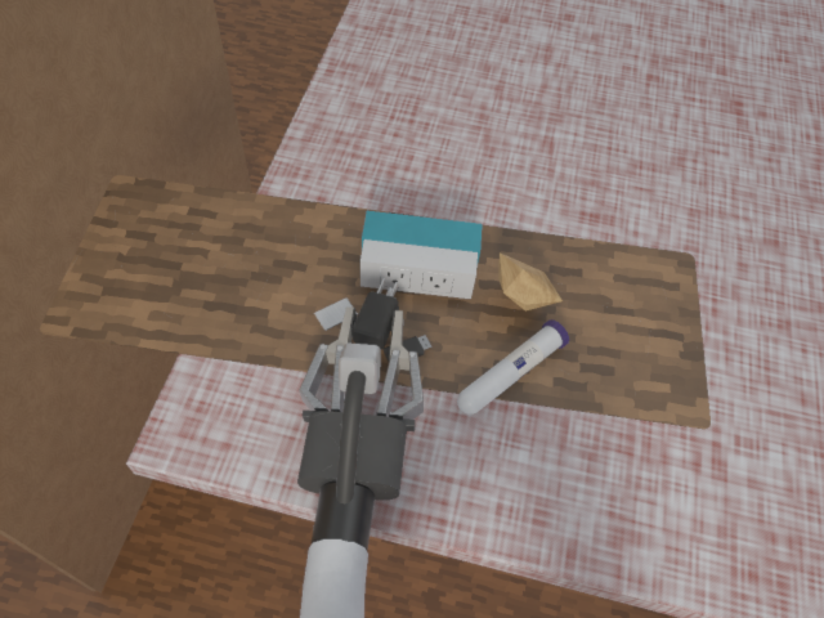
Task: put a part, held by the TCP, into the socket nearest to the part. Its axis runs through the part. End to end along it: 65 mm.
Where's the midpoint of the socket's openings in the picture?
(395, 278)
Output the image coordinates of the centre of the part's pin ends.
(390, 285)
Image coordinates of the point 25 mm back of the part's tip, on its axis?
(381, 306)
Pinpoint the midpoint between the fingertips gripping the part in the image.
(375, 315)
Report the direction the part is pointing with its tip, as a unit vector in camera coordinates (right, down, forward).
[0.31, -0.79, 0.53]
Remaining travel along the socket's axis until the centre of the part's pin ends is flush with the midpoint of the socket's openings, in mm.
11 mm
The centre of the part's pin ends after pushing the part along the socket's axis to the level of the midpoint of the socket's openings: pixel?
(392, 276)
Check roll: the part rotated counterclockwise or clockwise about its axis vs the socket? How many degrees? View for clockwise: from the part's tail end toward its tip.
Hard to tell from this view: somewhere between 22° clockwise and 9° counterclockwise. A closer look or another angle would help.
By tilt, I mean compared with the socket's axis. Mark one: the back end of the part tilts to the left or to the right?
left
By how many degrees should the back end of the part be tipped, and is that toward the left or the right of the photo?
12°, toward the right.
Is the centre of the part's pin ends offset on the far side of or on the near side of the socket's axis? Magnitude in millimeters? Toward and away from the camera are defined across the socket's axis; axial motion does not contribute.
2 mm to the near side
